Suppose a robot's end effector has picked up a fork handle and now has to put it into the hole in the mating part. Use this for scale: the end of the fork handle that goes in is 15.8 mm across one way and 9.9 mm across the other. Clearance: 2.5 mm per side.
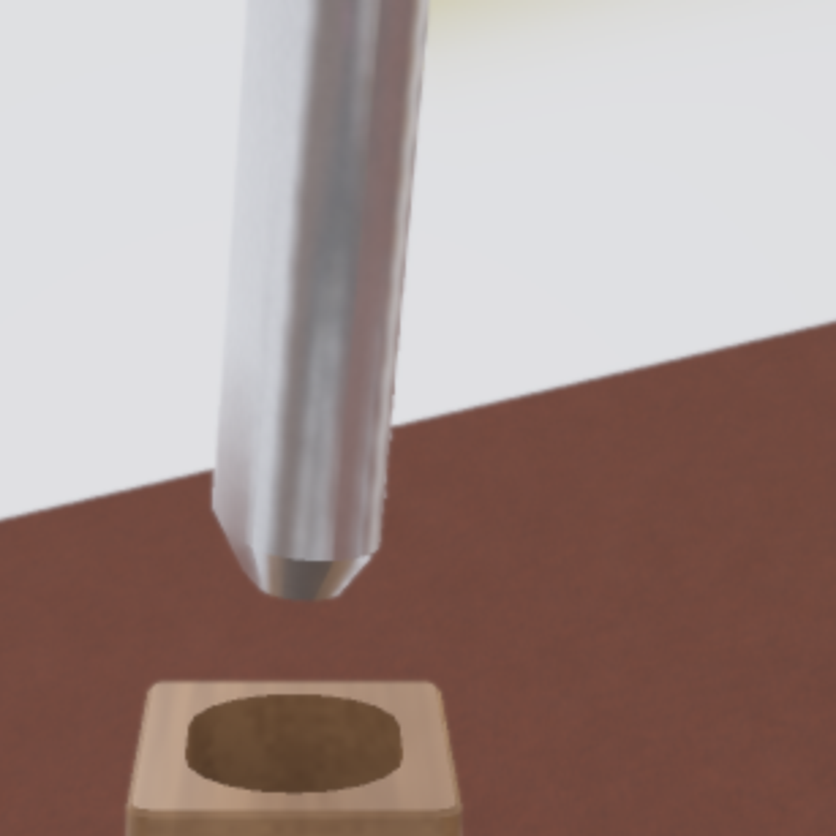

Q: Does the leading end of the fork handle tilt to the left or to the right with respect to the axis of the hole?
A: Left

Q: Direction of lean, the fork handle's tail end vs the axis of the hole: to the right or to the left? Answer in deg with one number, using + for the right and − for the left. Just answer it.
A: 4.3

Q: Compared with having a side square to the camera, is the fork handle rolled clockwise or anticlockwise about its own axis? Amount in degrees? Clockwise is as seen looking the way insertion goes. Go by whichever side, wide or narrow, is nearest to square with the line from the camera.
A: Anticlockwise, 20.8°

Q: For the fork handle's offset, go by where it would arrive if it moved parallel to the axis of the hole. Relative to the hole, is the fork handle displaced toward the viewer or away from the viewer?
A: Away from the viewer

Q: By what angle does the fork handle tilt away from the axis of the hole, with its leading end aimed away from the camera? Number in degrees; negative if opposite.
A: 3.8

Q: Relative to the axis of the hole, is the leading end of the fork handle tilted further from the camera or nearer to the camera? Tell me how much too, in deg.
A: Further, 3.8°

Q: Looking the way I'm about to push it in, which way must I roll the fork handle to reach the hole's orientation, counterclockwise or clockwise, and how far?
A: Clockwise, 19.5°.

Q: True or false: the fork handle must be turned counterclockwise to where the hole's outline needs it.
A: False
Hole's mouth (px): x=294, y=740
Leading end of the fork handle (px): x=290, y=577
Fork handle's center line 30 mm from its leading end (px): x=324, y=152
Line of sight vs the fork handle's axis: 70.8°
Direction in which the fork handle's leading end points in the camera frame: [-0.08, 0.93, 0.36]
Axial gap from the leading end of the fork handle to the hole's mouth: 9.4 mm
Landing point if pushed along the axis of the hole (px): x=290, y=704
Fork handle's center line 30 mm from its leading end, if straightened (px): x=290, y=147
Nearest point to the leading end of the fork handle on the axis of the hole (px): x=294, y=609
